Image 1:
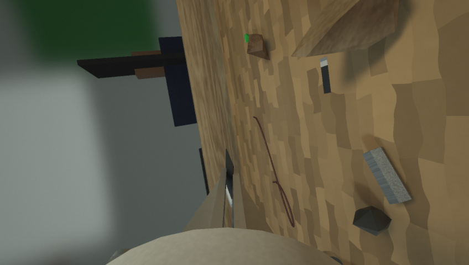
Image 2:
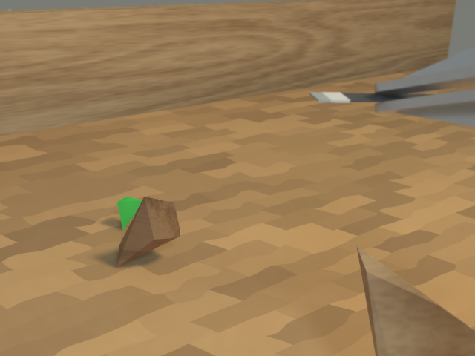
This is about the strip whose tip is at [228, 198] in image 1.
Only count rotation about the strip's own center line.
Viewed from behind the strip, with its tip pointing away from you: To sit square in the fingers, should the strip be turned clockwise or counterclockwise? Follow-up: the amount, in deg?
19.4 deg clockwise
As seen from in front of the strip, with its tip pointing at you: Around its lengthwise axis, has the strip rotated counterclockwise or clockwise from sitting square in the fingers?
clockwise
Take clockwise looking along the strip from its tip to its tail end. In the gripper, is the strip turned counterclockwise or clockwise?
clockwise
